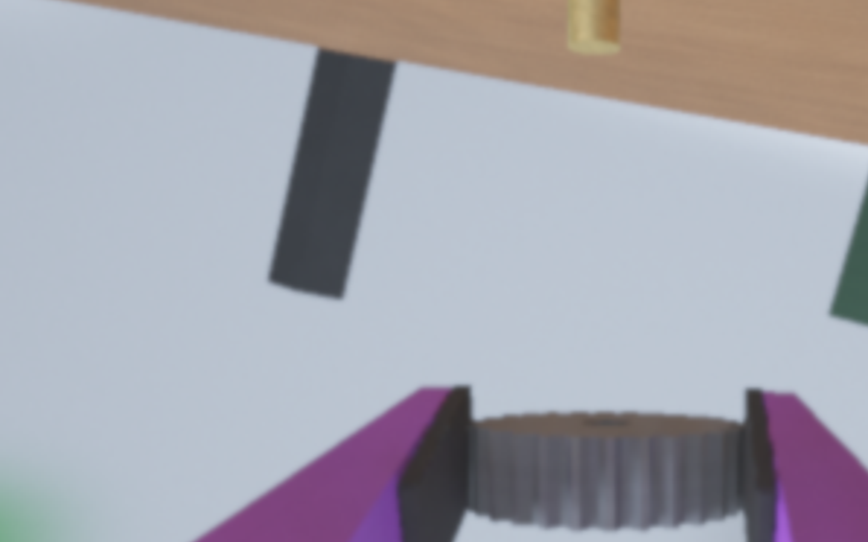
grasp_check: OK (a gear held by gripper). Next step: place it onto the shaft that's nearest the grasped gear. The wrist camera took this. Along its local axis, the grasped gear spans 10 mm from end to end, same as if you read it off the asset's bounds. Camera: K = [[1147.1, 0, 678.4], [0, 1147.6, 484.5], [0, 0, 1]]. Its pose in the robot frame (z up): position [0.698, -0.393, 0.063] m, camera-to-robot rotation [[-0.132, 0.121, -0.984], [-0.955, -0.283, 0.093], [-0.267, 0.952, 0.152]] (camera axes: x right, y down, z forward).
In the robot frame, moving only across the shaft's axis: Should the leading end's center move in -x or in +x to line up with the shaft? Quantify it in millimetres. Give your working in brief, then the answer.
Move right ≈ -1.7 mm, along [-0.20, -0.95, -0.25]
Move away from the camera ≈ -11.7 mm, along [-0.98, 0.19, 0.06]
x: -1.7 × -0.2 + -11.7 × -0.98 = 11.8 mm
=> +x, 11.8 mm

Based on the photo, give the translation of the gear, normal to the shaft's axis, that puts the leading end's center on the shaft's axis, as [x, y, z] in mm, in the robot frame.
[11.8, -0.6, -0.3]

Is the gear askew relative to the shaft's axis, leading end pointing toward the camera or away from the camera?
toward

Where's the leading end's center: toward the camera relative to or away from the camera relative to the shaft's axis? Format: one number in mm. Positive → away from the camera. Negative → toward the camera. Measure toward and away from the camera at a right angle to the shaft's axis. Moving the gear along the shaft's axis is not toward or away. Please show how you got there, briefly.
Leading end at [607, 422], shaft at [594, 47]
Gap along the axis ≈ 39.7 mm
Pushed straight on, it lands at [609, 75]
Its miss has a component of 27.2 px away from the camera
Scale that way ≈ 2.32 px/mm
Offset = 27.2 / 2.32 = 11.7 mm
=> 11.7

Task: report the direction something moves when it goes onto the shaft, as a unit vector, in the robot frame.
[-0.01, 0.26, -0.97]

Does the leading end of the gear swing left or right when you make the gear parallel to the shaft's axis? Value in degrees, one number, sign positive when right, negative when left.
0

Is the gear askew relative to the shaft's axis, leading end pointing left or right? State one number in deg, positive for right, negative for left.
0

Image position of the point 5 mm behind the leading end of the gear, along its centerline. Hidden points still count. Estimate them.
[607, 464]

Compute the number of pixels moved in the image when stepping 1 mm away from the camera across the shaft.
2.6

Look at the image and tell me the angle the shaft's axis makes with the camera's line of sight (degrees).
76°

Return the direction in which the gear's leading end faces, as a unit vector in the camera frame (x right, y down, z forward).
[0.01, -0.99, -0.15]
